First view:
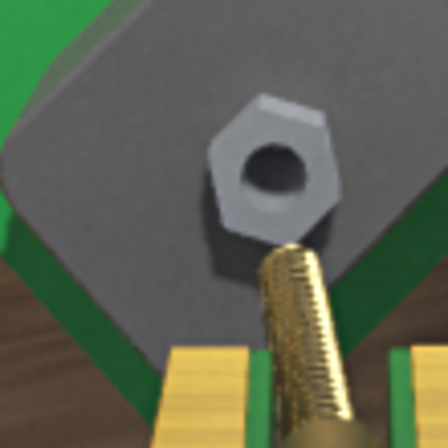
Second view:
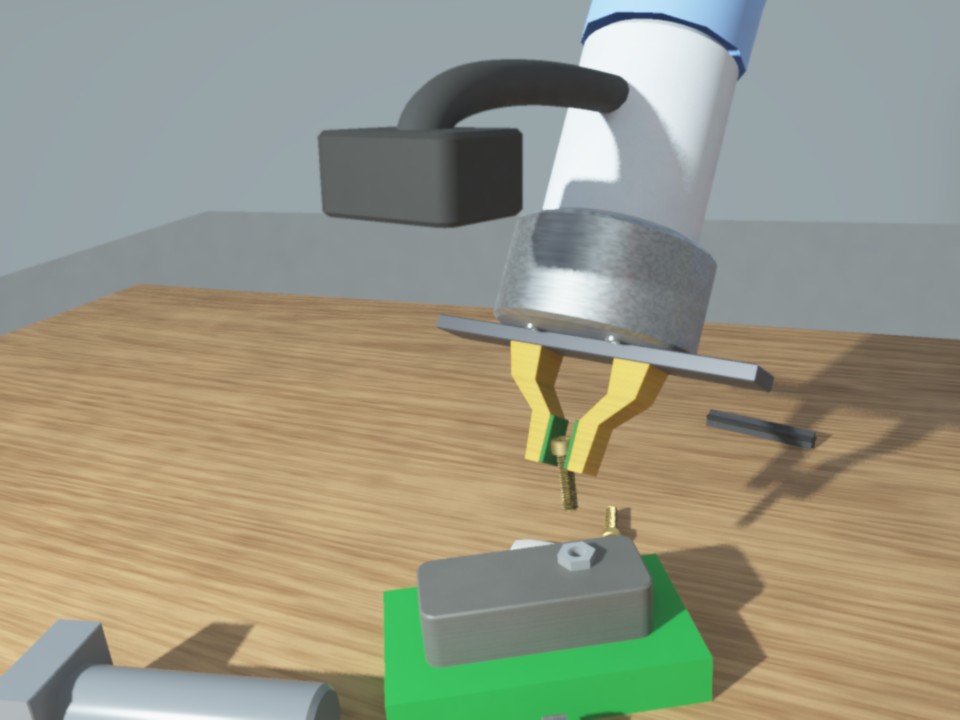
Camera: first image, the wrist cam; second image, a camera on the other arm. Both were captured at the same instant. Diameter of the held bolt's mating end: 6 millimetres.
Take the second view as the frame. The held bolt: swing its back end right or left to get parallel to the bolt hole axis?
right

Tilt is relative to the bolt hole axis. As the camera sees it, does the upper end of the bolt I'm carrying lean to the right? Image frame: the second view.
No

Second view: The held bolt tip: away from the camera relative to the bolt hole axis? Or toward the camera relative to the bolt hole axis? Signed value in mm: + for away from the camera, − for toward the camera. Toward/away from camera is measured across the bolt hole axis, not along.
+1.8

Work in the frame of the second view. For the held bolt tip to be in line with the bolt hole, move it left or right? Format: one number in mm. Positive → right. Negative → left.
+1.3

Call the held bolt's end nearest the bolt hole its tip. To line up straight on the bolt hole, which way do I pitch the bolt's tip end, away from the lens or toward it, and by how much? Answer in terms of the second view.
Away from the lens, 12°

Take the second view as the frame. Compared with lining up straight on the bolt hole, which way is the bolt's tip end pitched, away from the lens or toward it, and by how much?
Toward the lens, 12°

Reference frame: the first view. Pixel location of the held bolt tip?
(288, 275)

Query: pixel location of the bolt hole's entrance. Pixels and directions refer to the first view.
(274, 177)

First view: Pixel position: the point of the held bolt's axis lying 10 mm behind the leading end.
(303, 355)

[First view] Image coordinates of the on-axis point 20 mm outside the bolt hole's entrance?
(264, 279)

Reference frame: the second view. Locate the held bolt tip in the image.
(570, 509)

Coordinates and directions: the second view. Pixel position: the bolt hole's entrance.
(576, 551)

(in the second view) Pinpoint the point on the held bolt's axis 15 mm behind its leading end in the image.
(566, 470)

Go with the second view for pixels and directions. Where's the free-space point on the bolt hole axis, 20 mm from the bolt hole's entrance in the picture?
(574, 505)

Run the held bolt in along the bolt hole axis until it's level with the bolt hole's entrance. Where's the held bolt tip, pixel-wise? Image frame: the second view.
(572, 549)

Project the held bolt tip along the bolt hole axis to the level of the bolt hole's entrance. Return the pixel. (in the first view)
(293, 186)
